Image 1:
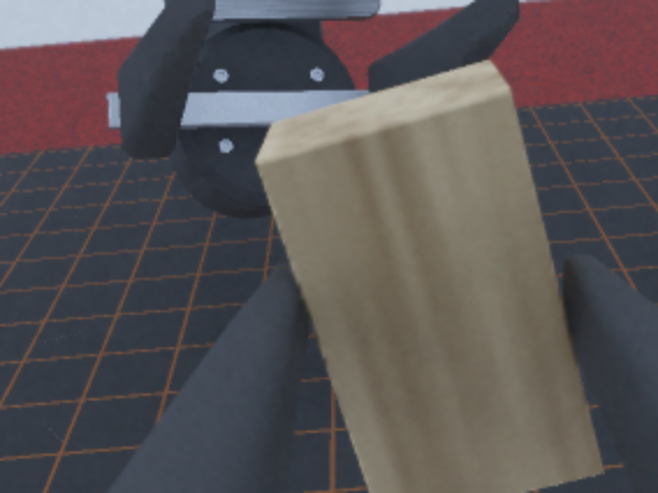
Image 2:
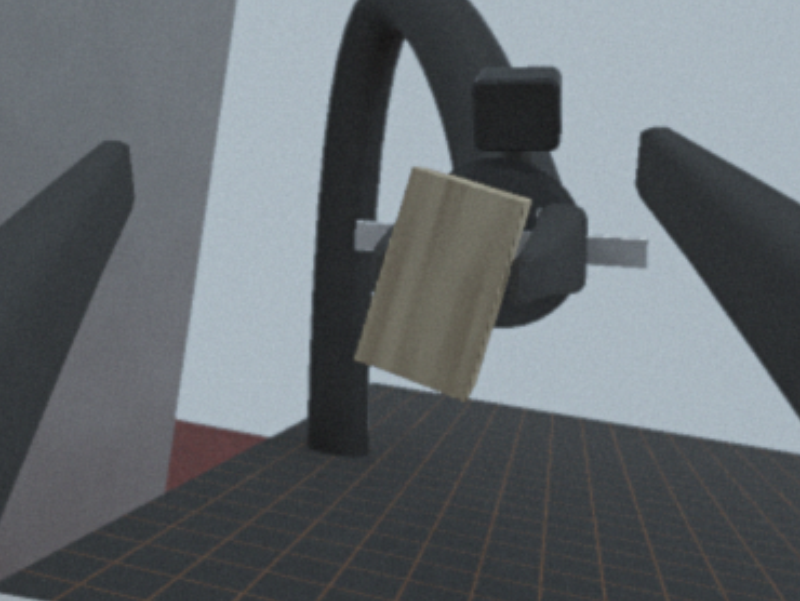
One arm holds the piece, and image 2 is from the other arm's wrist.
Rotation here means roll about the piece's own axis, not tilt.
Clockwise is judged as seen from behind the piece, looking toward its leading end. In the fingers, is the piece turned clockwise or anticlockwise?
anticlockwise
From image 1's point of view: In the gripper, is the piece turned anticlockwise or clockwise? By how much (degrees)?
anticlockwise, 15°
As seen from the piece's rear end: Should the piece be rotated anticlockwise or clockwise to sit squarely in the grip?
clockwise
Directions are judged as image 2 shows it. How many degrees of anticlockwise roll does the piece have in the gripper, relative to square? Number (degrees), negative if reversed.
-15
